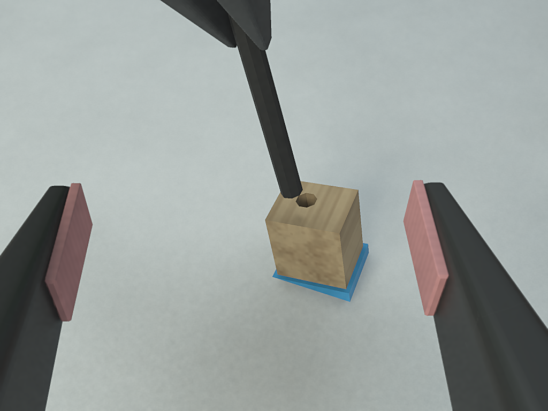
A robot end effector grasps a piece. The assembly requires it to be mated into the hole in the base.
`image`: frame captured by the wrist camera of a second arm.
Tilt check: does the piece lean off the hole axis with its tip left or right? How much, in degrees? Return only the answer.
4.5 deg right

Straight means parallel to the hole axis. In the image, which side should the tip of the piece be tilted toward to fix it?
Left

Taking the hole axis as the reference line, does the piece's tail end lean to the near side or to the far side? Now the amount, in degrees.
5.8 deg to the far side

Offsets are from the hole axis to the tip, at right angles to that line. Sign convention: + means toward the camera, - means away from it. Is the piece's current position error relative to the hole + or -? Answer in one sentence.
The error is +.

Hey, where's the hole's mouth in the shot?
x=306, y=200

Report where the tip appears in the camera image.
x=292, y=192

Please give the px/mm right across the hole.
2.4

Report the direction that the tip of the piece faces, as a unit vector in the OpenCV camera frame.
[0.24, 0.77, 0.60]

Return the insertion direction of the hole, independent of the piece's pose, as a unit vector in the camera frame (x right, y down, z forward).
[0.15, 0.72, 0.68]

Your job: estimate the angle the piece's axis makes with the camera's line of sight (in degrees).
54.1

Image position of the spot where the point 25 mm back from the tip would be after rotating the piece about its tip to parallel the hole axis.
x=282, y=142

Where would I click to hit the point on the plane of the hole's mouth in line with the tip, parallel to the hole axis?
x=296, y=219
